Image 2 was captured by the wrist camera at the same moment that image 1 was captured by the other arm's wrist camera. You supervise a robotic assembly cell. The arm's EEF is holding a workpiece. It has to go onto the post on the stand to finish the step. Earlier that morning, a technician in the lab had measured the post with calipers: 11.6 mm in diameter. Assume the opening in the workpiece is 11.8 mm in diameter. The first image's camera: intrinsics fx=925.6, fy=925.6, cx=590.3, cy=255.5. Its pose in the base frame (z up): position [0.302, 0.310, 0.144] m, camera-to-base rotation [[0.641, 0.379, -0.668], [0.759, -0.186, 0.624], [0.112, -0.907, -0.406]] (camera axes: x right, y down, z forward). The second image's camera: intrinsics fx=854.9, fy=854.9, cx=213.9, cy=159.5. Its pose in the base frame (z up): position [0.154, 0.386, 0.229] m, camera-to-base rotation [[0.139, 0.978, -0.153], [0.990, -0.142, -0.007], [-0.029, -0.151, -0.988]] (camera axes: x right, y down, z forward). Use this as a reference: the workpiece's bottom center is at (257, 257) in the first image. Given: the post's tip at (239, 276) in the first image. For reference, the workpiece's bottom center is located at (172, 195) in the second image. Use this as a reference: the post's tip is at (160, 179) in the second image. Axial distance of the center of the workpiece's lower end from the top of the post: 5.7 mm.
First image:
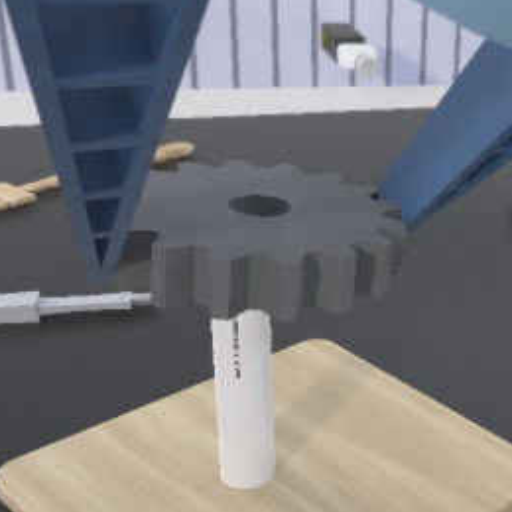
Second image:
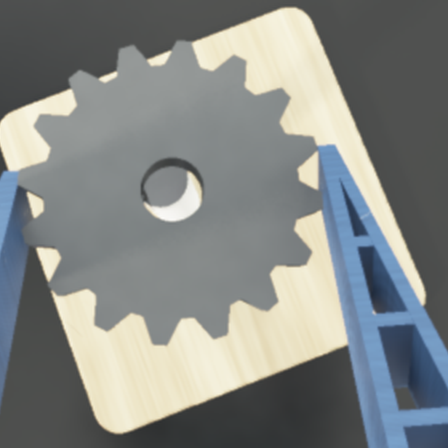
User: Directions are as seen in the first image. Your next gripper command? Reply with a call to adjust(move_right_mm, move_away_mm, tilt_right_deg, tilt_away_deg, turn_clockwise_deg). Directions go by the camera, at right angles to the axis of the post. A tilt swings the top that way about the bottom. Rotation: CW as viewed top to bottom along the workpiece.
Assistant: adjust(-3.7, 3.3, -5, -1, 0)
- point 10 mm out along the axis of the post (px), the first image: (237, 232)
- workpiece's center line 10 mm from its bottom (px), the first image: (260, 211)
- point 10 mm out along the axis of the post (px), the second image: (155, 173)
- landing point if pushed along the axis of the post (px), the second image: (174, 198)
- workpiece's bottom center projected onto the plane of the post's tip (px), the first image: (258, 282)
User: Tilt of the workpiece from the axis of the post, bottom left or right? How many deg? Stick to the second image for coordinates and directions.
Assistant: 5° left
